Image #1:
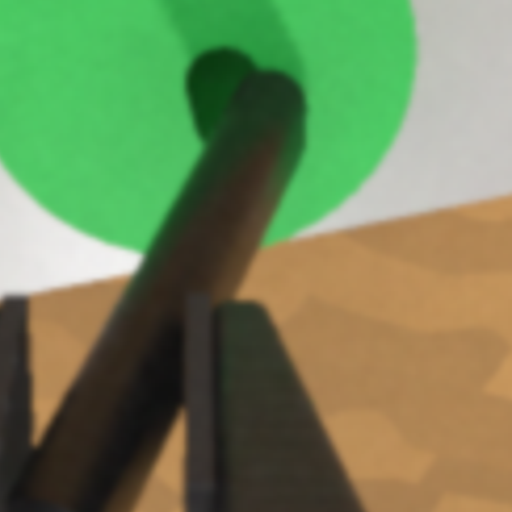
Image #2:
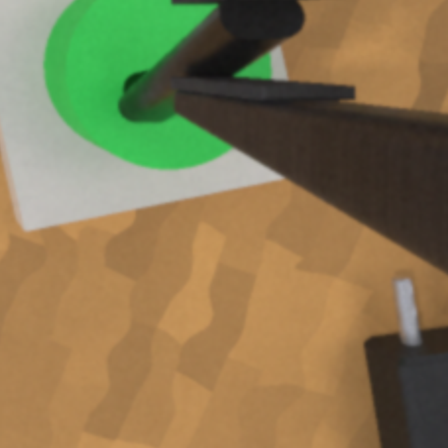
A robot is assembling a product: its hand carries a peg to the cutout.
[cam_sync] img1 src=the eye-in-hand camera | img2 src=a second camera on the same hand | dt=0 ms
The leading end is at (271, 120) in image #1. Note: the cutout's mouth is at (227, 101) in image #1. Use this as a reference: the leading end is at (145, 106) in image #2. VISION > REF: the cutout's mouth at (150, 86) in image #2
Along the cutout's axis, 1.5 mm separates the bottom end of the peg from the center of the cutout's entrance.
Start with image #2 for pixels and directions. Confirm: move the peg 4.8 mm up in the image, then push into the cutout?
No. Swing the peg's tail end 16° down in the image and 8° away from the camera, pivoting on its leading end. Roll it 13° counterclockwise, as seen from its tail end. Then make that move, and push it straight in.
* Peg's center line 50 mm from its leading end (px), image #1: (121, 410)
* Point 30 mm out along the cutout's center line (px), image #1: (238, 246)
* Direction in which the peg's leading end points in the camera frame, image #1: [0.29, -0.61, 0.74]
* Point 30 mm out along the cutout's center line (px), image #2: (202, 98)
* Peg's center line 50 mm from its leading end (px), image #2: (220, 47)
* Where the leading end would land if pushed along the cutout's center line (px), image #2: (143, 106)
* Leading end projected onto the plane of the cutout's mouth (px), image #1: (270, 114)
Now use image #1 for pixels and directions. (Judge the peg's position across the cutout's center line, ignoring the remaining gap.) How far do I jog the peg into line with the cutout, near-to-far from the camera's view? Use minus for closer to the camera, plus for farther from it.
-2.0 mm
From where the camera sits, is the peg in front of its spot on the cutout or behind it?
behind
